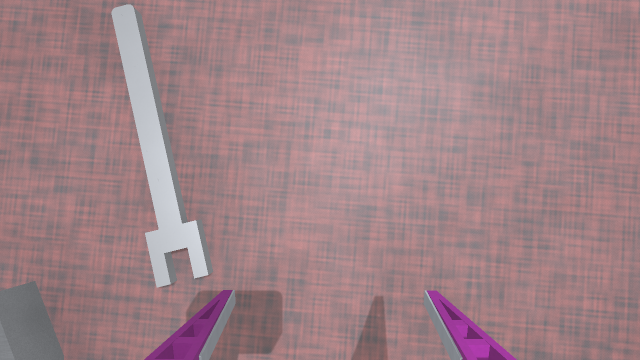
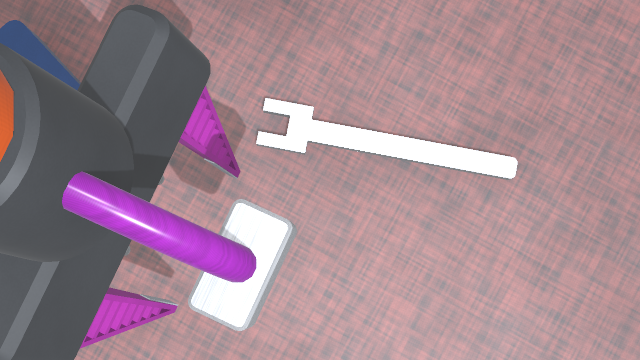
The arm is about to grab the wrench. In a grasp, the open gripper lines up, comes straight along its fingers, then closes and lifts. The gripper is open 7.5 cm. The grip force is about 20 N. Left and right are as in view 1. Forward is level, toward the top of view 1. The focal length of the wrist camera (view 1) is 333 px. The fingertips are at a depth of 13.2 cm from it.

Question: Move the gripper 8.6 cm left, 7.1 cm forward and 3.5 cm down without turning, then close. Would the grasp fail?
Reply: Yes.
